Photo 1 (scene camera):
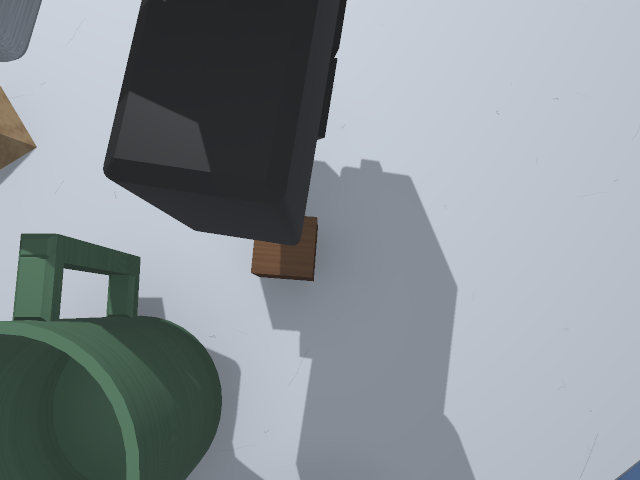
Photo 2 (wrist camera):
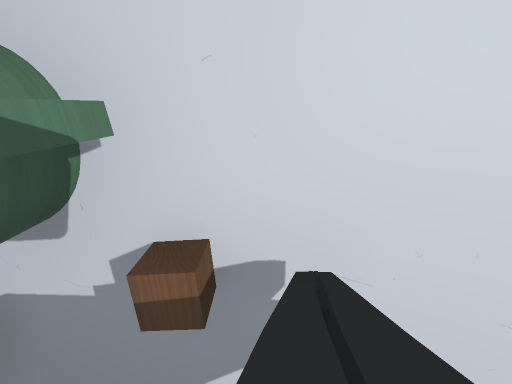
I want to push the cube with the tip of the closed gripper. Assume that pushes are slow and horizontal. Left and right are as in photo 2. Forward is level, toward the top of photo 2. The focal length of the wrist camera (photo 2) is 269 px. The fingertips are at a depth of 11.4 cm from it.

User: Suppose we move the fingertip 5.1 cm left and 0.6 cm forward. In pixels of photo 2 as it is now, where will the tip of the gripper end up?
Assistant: [191, 270]

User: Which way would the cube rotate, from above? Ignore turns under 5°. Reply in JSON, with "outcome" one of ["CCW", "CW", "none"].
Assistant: {"outcome": "CCW"}
